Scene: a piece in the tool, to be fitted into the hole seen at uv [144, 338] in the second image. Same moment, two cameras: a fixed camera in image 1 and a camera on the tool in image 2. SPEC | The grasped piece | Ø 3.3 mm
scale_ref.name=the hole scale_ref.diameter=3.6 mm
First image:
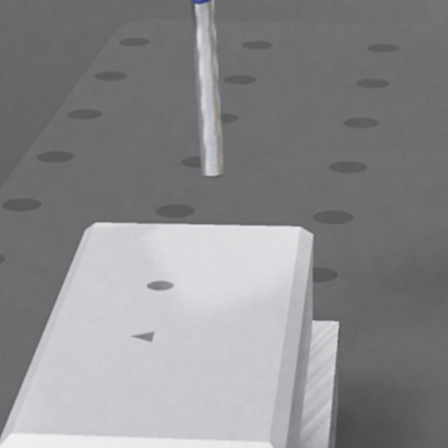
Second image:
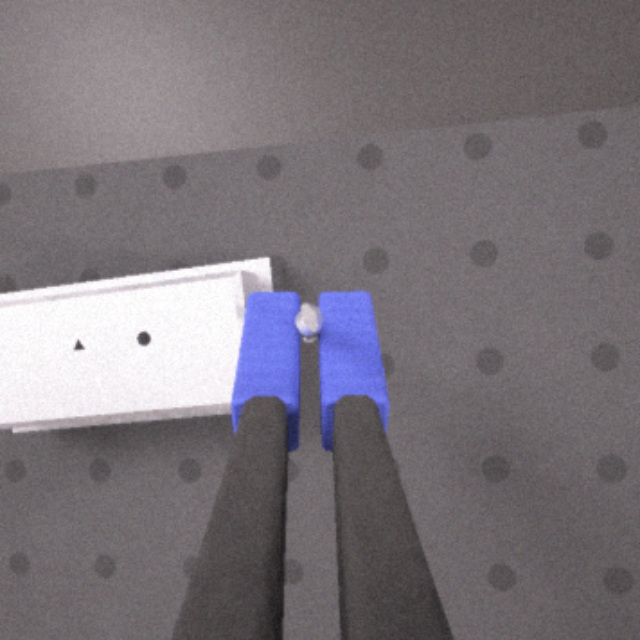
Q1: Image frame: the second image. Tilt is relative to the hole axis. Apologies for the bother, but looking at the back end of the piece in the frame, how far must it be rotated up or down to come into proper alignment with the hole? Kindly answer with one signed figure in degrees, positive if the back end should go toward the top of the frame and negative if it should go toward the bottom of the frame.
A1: -3.3°
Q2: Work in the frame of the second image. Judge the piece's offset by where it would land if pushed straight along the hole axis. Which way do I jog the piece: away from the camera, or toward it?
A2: away
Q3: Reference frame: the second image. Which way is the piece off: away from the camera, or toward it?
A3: toward
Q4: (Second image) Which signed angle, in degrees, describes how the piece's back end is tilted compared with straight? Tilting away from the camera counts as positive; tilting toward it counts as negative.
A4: -10.6°
